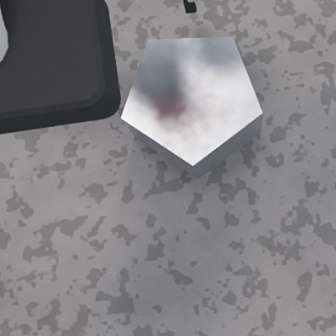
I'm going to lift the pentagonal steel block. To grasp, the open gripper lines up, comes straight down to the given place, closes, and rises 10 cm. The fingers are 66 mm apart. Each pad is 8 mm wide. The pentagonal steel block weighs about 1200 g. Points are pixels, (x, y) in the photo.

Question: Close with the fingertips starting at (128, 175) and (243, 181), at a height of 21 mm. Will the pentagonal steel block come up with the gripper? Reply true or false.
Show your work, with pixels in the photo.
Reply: Way in: clear.
The fingers overlap it by 15 mm from their tips.
They only catch its edge, so the first finger pushes it aside.
Answer: false
